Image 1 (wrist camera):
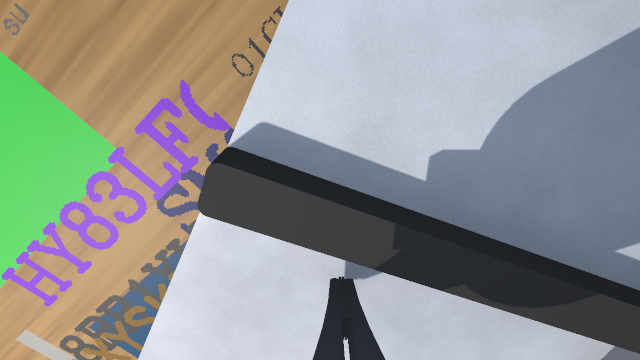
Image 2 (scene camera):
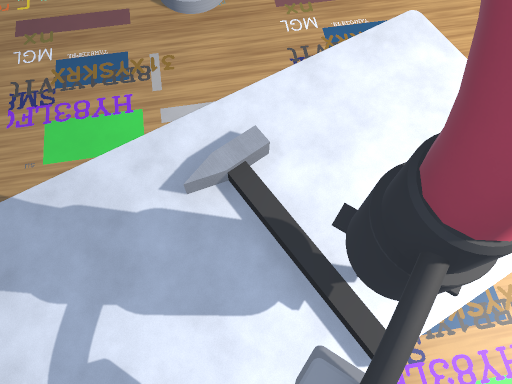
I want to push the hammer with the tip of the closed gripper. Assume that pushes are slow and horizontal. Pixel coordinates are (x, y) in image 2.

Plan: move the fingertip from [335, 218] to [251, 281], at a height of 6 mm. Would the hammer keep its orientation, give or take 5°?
No.
